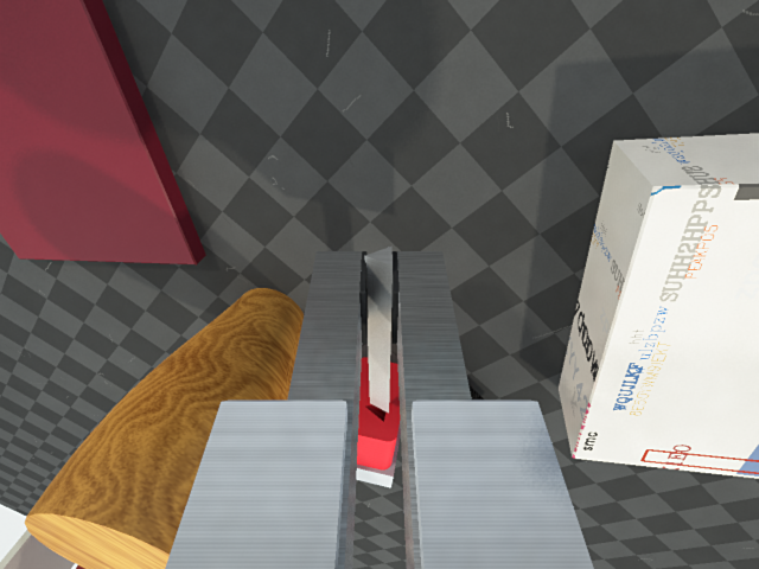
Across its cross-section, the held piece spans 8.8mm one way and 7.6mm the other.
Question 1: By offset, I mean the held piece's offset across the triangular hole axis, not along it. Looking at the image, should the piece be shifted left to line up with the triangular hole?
Yes

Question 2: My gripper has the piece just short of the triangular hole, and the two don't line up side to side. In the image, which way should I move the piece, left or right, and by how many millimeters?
Left, 1.0 mm

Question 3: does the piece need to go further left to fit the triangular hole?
yes

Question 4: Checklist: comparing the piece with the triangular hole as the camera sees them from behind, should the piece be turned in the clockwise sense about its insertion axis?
Yes

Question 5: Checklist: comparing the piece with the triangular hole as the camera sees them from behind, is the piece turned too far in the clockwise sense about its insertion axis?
No

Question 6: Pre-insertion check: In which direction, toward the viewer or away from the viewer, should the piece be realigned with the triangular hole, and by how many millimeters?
Away from the viewer, 4.0 mm

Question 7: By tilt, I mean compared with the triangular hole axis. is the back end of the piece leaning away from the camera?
no

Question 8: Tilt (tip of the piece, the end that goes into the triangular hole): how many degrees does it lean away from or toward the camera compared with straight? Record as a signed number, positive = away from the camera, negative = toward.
5°

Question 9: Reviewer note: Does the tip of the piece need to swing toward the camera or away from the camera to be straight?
The tip needs to swing 5° toward the camera.

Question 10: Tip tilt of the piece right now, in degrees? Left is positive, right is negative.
-5°
